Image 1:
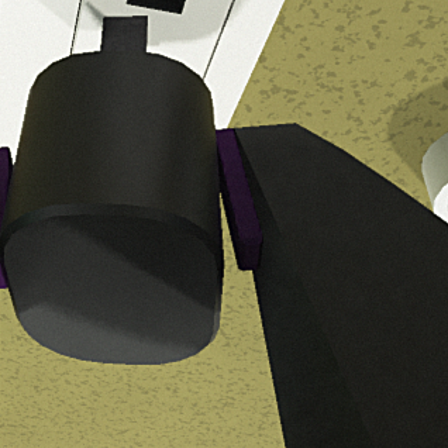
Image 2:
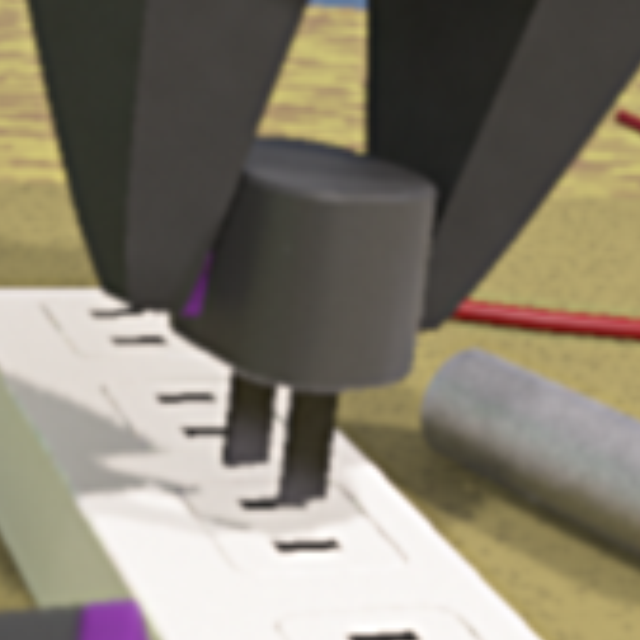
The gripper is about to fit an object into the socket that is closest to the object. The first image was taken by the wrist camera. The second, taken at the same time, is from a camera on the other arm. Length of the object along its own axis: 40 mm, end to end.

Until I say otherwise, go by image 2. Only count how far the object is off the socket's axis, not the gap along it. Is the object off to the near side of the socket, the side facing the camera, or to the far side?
near

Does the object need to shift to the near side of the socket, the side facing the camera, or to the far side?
far

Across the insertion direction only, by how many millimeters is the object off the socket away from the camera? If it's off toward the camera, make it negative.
-0.9 mm

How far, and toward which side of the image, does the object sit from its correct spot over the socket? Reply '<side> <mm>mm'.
left 2.6mm

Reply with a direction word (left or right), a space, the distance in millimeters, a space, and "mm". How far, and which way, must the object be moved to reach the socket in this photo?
right 2.6 mm

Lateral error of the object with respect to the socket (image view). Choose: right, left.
Left

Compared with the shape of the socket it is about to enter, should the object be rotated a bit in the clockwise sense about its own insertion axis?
Yes

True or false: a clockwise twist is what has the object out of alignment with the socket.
False

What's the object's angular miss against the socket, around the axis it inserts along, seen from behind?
13 degrees counterclockwise

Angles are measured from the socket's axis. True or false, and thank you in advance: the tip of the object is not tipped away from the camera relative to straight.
True
